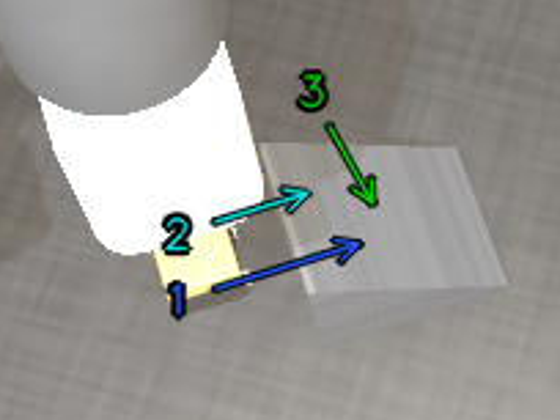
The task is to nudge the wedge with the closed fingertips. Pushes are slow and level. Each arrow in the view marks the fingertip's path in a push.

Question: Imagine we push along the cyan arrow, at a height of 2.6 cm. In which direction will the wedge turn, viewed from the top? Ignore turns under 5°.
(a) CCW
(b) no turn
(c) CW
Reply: c
